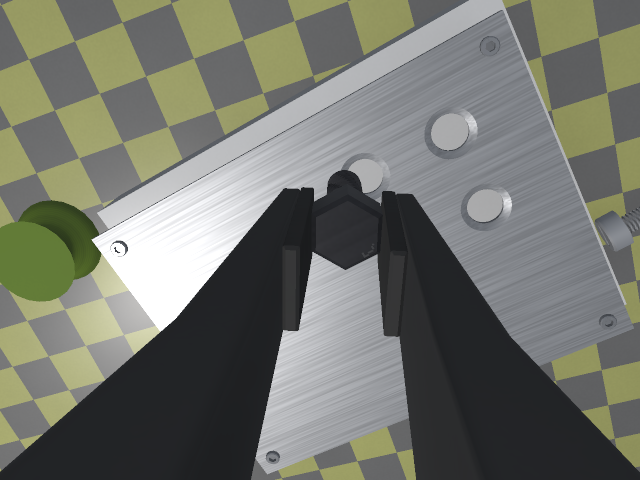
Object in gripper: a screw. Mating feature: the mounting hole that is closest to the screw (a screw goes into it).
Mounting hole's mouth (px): (364,177)
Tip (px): (344,186)
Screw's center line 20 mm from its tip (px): (345,214)
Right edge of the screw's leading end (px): (361,186)
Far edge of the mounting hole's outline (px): (364,195)
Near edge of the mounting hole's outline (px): (365,159)
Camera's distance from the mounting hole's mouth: 13.9 cm
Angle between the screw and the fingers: 2°
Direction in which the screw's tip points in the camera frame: [0.02, -0.36, 0.93]
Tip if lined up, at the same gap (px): (365,191)
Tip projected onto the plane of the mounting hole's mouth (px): (345,173)

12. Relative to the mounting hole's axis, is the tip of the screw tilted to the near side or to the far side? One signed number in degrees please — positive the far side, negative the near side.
1

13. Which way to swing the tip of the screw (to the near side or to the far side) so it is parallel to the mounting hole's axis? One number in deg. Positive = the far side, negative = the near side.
-1

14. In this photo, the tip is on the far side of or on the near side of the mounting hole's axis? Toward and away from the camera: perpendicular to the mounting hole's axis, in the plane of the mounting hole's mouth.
Near side

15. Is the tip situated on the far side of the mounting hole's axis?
No

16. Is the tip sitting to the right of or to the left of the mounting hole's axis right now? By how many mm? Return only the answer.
5 mm left

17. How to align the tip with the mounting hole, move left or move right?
Right

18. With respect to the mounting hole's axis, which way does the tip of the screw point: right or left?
Left

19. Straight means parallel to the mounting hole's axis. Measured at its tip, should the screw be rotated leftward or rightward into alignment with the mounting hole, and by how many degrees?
Rightward, 2°
